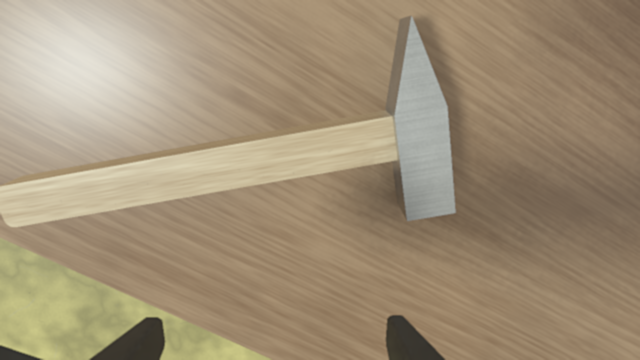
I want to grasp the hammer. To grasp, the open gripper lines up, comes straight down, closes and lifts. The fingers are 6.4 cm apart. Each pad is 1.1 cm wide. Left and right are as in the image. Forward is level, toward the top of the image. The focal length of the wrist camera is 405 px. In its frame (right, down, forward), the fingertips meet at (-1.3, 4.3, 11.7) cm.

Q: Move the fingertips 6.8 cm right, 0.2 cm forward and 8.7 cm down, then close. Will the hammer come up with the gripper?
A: Yes.
